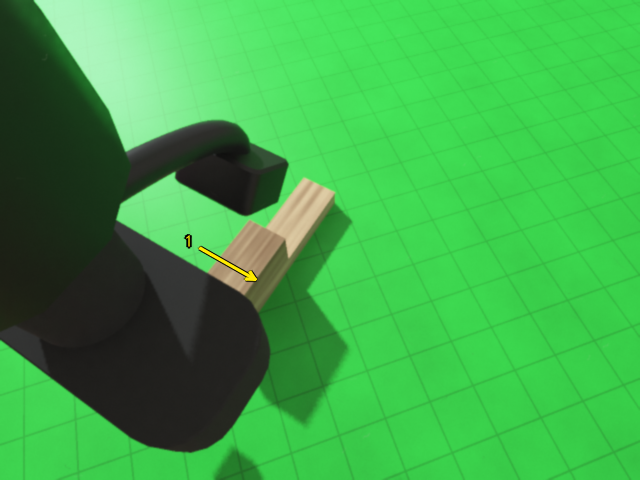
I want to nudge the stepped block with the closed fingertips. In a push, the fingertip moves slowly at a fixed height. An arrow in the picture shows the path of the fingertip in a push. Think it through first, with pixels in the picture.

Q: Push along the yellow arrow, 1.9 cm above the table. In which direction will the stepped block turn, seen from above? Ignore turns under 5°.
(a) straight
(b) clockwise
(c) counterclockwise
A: Center of mass: [263, 257]
Path: [200, 248] to [255, 279]
Looking along the push, its line passes 1.7 cm right of the center of mass.
Pushing on the right turns it counterclockwise.
Answer: c
